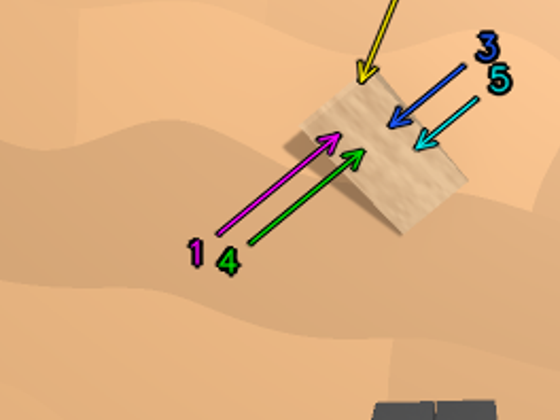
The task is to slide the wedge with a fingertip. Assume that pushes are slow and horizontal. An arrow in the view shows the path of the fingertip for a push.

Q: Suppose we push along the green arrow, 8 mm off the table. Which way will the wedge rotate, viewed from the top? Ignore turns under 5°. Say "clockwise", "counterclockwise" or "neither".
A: neither
